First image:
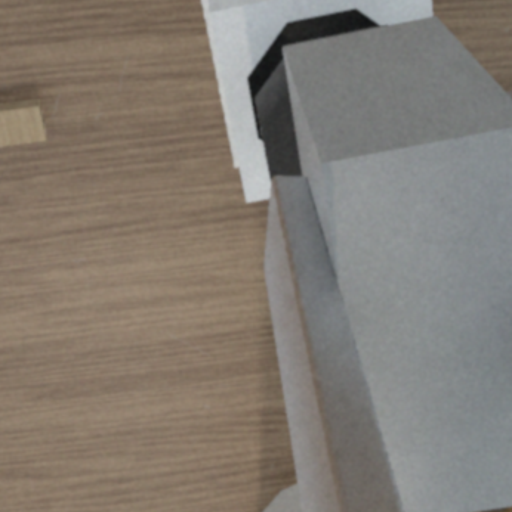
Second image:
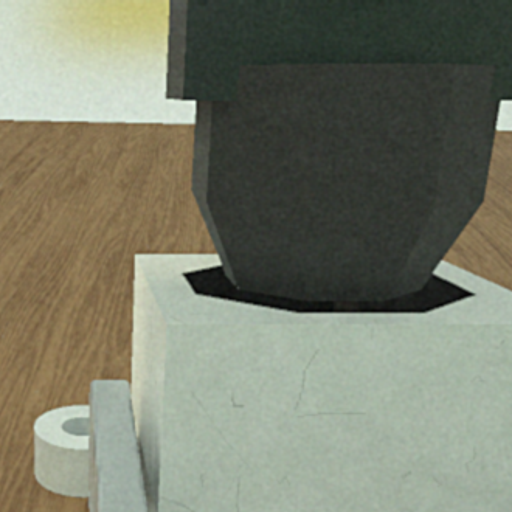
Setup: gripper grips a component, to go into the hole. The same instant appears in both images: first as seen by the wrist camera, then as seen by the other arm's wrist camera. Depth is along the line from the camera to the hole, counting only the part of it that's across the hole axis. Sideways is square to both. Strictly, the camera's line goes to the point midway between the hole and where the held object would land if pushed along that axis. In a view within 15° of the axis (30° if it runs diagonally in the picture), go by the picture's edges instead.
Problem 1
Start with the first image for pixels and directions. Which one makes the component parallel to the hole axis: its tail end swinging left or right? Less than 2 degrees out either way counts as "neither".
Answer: neither
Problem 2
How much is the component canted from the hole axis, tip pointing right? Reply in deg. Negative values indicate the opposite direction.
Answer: 0
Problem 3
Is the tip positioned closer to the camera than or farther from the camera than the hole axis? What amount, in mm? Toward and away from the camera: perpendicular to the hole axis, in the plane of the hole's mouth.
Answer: 0.1 mm farther
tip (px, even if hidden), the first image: (331, 94)
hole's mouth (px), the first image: (331, 93)
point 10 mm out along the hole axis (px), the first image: (340, 114)
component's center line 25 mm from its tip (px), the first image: (356, 151)
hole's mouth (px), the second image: (320, 283)
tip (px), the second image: (319, 281)
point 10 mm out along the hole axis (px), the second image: (331, 187)
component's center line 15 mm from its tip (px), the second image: (336, 134)
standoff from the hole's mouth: 0.2 mm
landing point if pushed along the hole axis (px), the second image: (319, 283)
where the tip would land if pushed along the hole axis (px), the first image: (331, 94)
